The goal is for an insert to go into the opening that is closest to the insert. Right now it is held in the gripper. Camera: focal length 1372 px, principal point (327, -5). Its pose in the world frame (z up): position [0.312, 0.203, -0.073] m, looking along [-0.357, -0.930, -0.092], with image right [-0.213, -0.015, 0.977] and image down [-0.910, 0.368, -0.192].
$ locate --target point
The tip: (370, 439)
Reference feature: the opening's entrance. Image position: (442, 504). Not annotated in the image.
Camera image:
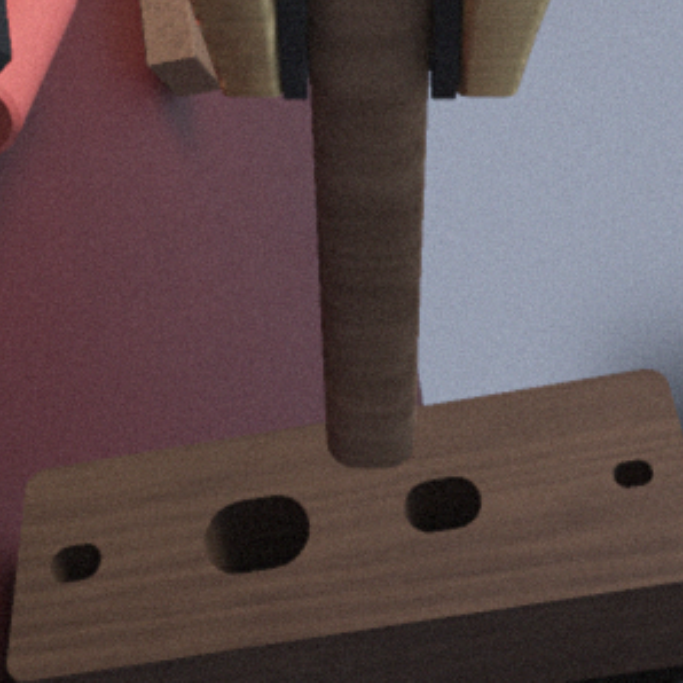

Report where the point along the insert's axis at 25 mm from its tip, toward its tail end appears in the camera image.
(370, 329)
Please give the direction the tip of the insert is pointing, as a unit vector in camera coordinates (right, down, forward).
[0.02, 0.73, 0.68]
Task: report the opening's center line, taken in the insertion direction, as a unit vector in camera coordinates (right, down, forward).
[0.20, 0.71, 0.67]
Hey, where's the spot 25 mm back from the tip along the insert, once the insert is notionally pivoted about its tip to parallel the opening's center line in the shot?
(331, 333)
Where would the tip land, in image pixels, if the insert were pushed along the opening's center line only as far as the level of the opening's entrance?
(413, 555)
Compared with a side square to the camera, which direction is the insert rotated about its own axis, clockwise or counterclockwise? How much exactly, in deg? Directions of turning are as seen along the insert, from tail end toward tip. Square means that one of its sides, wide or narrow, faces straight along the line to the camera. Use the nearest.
0°
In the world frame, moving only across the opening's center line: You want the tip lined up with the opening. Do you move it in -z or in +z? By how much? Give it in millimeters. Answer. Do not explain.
+z, 5.2 mm
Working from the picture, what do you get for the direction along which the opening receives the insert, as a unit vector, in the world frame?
[-0.93, -0.36, 0.00]
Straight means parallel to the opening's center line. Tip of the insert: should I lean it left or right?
Right.
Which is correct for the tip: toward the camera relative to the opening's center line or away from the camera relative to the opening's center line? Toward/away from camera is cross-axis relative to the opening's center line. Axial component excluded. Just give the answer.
toward
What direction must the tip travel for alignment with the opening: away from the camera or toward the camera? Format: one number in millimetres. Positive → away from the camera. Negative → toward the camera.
+5.8
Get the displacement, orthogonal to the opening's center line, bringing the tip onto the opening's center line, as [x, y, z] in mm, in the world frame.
[2.6, -6.5, 5.2]
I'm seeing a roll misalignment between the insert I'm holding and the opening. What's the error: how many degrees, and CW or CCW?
5° CW
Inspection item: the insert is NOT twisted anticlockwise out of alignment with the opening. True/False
True
